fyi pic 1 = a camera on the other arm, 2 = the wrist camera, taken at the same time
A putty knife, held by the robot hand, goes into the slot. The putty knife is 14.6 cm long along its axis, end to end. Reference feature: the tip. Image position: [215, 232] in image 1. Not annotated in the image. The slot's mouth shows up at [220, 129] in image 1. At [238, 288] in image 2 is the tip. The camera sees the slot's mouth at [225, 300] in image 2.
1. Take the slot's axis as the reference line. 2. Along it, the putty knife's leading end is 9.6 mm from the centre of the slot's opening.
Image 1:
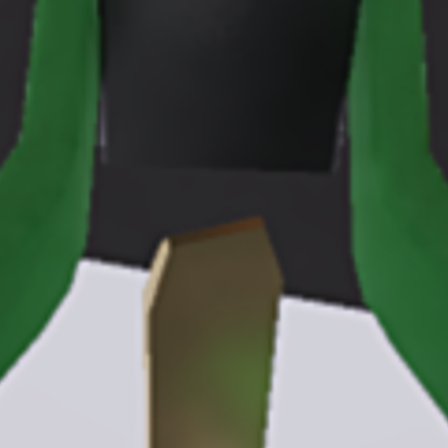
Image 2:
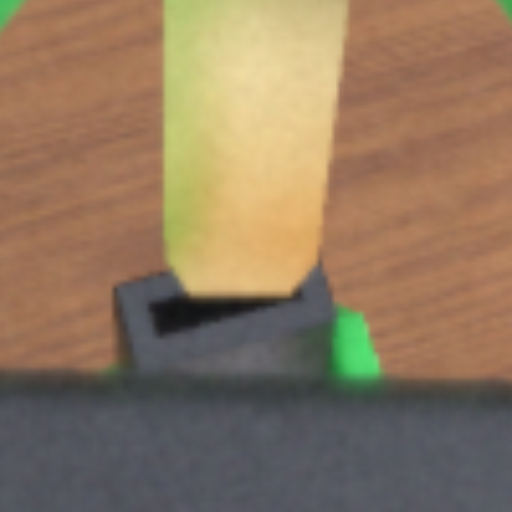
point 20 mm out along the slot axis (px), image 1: [212, 272]
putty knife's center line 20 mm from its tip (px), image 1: [209, 359]
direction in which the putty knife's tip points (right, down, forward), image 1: [0.05, -0.64, -0.77]
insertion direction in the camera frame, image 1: [0.05, -0.64, -0.77]
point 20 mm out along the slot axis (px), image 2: [232, 201]
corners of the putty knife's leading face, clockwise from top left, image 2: [189, 280], [288, 283], [288, 295], [189, 293]
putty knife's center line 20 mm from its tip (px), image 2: [245, 182]
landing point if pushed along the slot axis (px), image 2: [235, 333]
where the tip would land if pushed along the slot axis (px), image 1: [219, 160]
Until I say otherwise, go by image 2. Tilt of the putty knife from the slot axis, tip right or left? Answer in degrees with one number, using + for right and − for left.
0
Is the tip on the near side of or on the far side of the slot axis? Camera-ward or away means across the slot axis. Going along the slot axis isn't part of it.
near side
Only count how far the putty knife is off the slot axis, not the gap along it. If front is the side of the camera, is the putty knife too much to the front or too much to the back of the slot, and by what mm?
Too much to the front, 2.7 mm.
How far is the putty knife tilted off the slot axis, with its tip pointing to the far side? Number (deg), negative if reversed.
0
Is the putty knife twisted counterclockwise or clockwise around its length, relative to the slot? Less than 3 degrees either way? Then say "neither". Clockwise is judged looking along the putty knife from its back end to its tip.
clockwise
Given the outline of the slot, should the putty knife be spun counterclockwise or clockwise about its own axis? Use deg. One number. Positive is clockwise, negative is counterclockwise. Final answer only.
-17
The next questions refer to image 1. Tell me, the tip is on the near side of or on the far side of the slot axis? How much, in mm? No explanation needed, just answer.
2.9 mm to the near side
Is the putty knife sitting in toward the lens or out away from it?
in
